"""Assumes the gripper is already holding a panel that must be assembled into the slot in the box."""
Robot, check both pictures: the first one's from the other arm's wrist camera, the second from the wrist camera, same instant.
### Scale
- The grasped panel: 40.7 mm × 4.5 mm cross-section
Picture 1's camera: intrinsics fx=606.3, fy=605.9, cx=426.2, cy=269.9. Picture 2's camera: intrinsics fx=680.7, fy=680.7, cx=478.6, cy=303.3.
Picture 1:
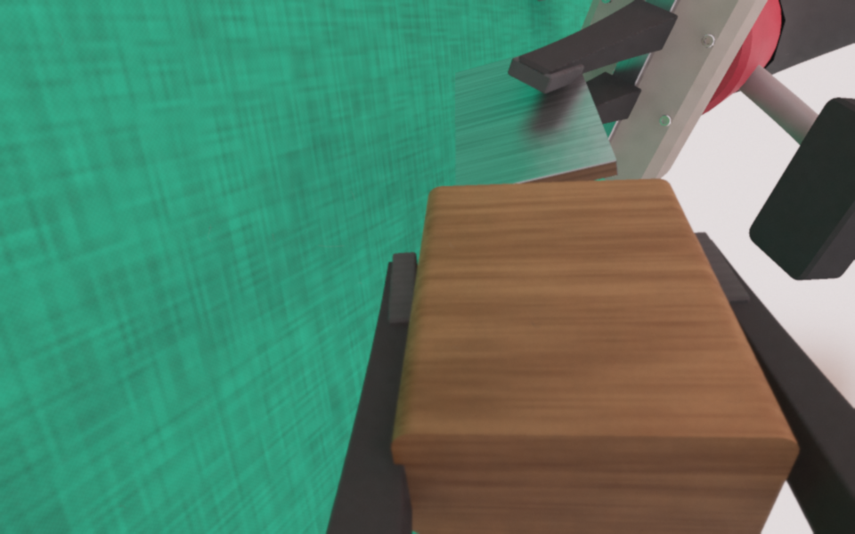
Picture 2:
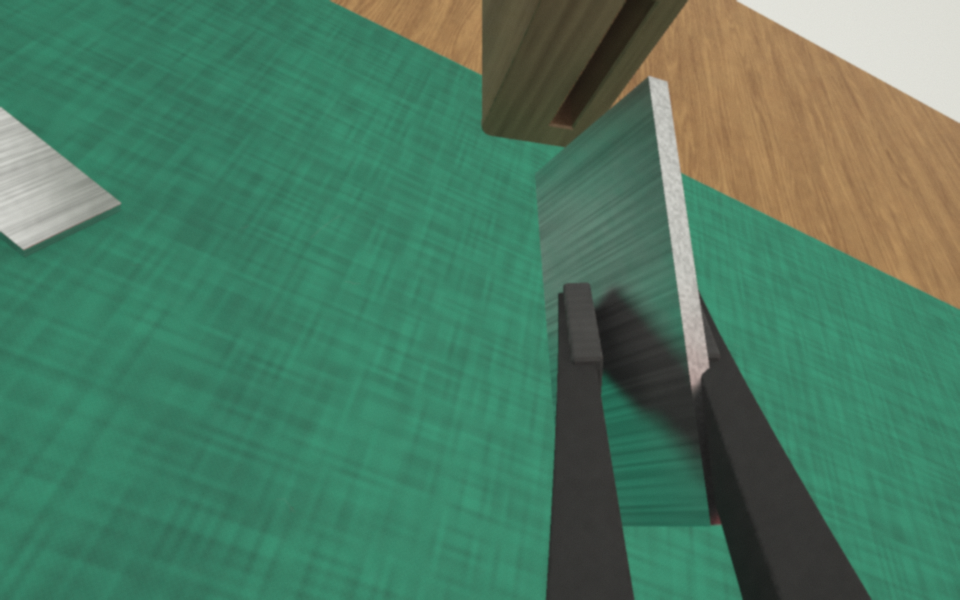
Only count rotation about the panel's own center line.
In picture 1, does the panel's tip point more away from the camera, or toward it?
Toward
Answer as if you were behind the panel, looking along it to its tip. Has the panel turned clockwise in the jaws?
Yes
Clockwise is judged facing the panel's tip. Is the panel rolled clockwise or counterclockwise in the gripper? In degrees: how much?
Counterclockwise, 31 degrees
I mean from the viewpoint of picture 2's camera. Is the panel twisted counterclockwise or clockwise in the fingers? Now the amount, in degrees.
Clockwise, 31 degrees
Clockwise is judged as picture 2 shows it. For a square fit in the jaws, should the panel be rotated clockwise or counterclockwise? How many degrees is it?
Counterclockwise, 31 degrees
